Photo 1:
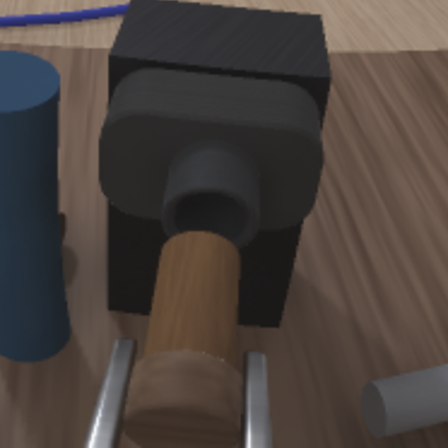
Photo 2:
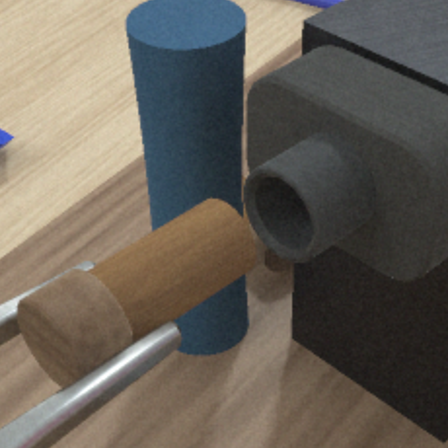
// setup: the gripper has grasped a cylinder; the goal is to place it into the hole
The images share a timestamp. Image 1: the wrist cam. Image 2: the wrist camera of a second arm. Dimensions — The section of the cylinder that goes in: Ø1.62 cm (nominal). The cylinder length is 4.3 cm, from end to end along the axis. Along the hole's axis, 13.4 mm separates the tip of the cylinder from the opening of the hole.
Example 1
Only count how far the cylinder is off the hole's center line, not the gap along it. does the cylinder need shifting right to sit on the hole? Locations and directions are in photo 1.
yes
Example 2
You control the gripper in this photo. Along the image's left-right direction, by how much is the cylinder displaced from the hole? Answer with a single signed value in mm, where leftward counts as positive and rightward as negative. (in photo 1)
+1.2 mm
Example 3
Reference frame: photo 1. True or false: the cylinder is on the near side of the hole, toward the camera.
True
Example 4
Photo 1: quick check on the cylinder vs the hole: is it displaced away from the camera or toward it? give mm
toward the camera, 2.1 mm
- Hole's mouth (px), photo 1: (209, 223)
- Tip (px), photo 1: (200, 258)
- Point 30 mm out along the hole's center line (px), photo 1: (199, 325)
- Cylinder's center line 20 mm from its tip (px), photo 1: (192, 331)
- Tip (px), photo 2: (227, 235)
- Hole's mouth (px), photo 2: (279, 216)
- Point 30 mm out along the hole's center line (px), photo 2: (168, 287)
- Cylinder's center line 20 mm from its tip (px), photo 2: (149, 284)
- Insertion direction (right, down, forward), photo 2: [0.72, -0.50, 0.48]
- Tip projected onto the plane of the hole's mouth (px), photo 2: (274, 206)
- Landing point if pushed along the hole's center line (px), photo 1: (204, 216)
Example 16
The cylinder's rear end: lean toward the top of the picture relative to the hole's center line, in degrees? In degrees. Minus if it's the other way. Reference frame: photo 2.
0
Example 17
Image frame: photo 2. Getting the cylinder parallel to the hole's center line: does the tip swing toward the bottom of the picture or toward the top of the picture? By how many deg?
0 degrees
